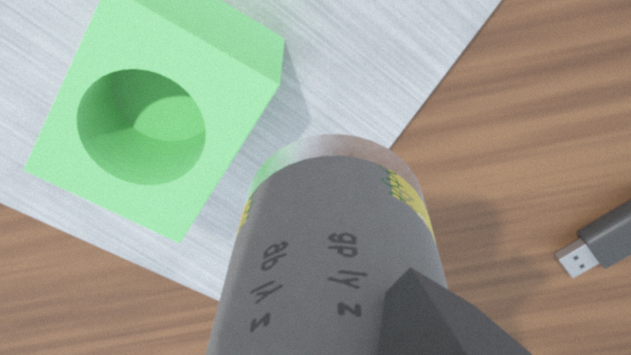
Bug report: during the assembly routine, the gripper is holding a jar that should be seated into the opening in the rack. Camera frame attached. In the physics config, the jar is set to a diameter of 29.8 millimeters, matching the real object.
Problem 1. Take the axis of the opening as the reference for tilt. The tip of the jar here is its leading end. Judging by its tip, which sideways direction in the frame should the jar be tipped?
Left
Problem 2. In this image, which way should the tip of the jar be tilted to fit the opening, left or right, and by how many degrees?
Left, 2 degrees
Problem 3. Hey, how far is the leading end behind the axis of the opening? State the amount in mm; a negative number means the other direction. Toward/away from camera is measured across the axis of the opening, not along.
-19.2
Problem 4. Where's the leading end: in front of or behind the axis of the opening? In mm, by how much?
19.2 mm in front
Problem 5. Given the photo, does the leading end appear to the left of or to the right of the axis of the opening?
right
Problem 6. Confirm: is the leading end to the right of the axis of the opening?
yes
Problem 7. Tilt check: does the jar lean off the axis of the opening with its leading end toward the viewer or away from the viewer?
toward
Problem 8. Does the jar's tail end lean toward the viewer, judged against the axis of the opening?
no
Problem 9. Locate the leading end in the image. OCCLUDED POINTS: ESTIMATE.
(334, 206)
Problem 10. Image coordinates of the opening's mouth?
(141, 130)
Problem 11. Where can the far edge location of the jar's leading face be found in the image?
(310, 261)
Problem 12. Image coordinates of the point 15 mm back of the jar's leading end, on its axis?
(334, 264)
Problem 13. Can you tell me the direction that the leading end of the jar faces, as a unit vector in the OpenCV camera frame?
[0.03, -0.47, 0.88]
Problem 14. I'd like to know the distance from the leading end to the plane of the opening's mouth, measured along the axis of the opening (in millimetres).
44.6
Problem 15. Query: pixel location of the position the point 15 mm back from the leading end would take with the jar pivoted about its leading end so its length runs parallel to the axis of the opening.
(340, 261)
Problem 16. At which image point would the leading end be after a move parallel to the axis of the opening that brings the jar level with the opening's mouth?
(323, 109)
